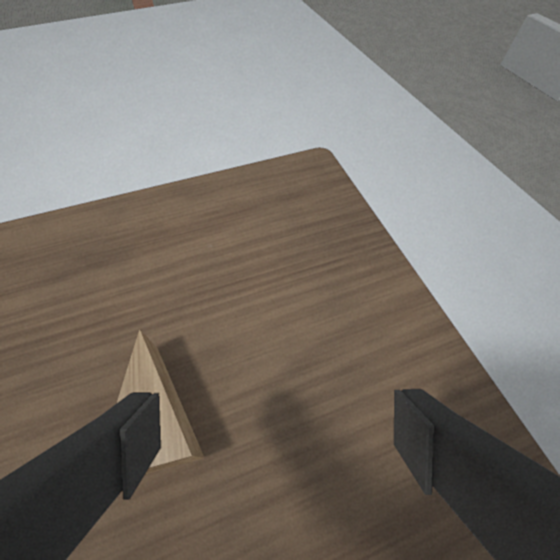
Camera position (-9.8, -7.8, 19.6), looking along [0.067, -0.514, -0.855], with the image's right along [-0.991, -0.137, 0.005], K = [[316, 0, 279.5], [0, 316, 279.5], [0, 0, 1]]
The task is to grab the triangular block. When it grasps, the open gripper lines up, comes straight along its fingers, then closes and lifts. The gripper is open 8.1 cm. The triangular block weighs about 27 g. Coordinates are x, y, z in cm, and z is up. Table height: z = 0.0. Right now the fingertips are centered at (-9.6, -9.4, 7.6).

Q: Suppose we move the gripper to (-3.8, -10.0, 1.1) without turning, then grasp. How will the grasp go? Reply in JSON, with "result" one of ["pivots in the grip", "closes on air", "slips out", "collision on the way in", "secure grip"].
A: {"result": "secure grip"}

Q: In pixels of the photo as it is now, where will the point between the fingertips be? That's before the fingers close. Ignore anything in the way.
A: (174, 409)
